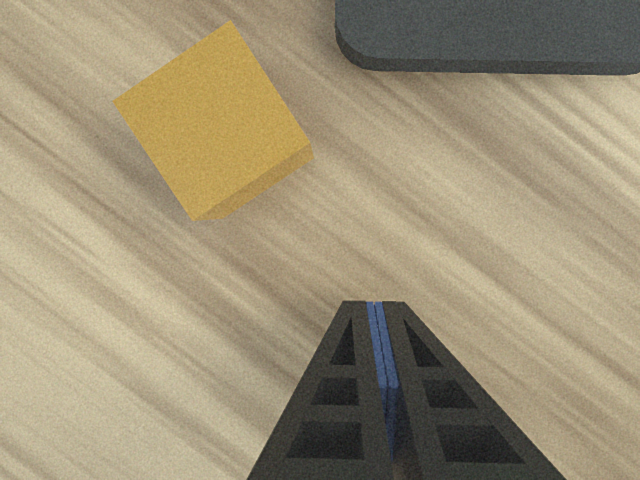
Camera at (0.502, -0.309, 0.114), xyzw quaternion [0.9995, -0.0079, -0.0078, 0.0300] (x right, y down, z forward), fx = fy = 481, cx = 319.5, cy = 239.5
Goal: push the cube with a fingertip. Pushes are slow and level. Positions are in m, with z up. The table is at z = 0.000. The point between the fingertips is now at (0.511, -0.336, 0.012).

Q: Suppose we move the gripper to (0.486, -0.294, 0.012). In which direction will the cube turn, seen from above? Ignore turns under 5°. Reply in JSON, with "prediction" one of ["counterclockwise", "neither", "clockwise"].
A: {"prediction": "counterclockwise"}
